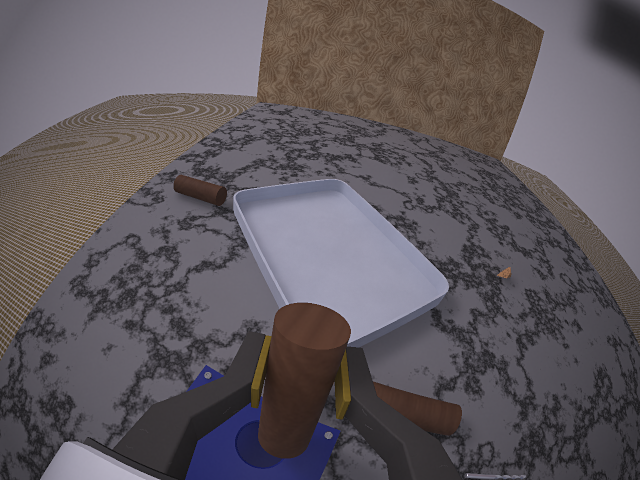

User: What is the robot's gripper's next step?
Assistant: Swing the gripped peg's top 4° left and 21° down in the image, pivoting on its lower end. Move the gripped peg 11.2 mm left and 3.5 mm down in the image. Then push it straight in.
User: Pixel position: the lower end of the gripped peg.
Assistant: [283, 437]
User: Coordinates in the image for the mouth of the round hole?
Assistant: [261, 444]
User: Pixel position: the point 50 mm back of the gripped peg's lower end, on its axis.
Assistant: [299, 375]
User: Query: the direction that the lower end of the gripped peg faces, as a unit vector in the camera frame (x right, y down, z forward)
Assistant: [-0.21, 0.93, 0.30]
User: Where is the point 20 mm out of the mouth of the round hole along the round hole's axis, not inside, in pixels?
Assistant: [260, 439]
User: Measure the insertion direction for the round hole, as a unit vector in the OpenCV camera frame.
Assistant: [-0.16, 0.76, 0.63]
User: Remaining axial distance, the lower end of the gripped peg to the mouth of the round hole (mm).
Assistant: Hard to tell from nearly end-on: roughly 5 to 22 mm. A side view would settle it.
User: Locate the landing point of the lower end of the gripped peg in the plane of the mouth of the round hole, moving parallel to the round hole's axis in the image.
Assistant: [282, 440]
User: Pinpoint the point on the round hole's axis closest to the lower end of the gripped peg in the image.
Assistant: [260, 441]
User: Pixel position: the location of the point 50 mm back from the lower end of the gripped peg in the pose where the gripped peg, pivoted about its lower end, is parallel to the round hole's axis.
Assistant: [289, 417]
